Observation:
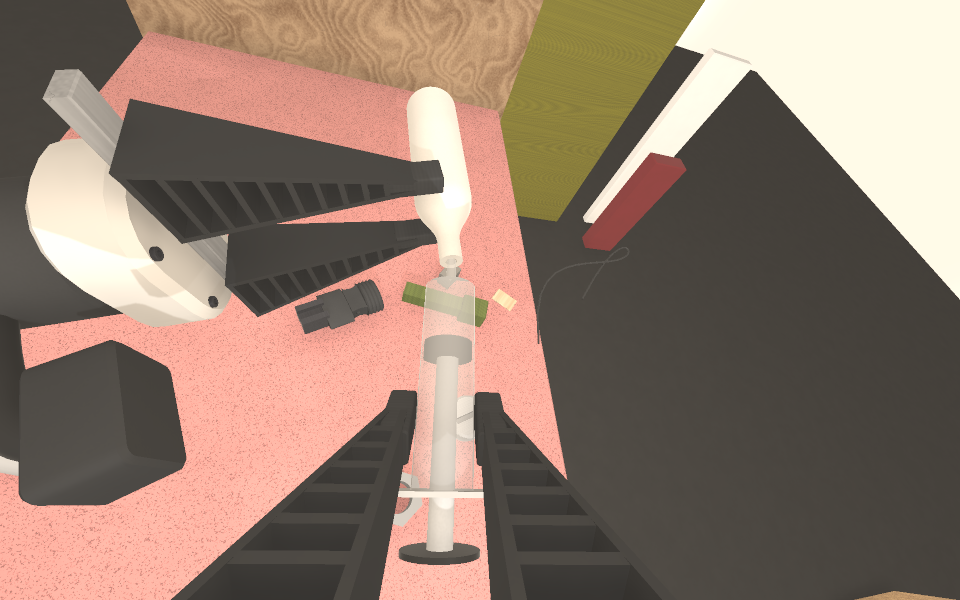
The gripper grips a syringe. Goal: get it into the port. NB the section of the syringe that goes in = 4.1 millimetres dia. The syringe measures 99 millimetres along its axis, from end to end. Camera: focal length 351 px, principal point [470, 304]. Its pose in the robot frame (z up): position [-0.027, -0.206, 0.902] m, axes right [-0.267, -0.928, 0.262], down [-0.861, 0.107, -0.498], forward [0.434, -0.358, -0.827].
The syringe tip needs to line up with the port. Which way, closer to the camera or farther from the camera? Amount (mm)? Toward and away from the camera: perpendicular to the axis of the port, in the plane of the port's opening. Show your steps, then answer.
Tip at [451, 260], port at [451, 261]
Gap along the axis ≈ 1.8 mm
Pushed straight in, it lands at [451, 256]
Its miss has a component of 5.0 px closer to the camera
Scale that way ≈ 1.36 px/mm
Offset = 5.0 / 1.36 = 3.7 mm
Answer: farther, 3.7 mm
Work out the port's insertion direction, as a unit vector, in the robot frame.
[0.99, -0.13, 0.04]
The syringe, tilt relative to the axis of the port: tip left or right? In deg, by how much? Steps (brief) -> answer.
Tip at [451, 260]
50 mm back along its center line: [446, 383]
If it were straight, that would be at [468, 381]
The difference has a component of 21.5 px left
At about 2.91 px/mm, that's 21.5 / 2.91 = 7.4 mm
Its rear end leans asin(7.4 / 50) = 9° that way, so its tip points right
Answer: right, 9°
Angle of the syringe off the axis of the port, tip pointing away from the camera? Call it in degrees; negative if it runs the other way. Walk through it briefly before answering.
If it were straight, the syringe would be seen about 56° from end-on
It's seen about 57° from end-on
Its rear end leans 57 - 56 = 1° farther from the camera, so its tip points closer to the camera
Answer: -1
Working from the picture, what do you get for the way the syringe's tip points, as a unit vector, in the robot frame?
[0.96, -0.26, 0.09]
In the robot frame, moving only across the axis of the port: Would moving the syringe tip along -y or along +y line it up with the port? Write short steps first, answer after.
Move right ≈ -0.2 mm, along [-0.13, -0.95, 0.29]
Move farther from the camera ≈ 3.7 mm, along [0.00, -0.30, -0.95]
y: -0.2 × -0.95 + 3.7 × -0.3 = -0.9 mm
Answer: -y
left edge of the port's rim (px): [445, 262]
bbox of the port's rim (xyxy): [445, 258, 456, 264]
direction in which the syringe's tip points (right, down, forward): [0.01, -0.90, 0.43]
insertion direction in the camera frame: [-0.14, -0.89, 0.44]
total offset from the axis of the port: 3.7 mm
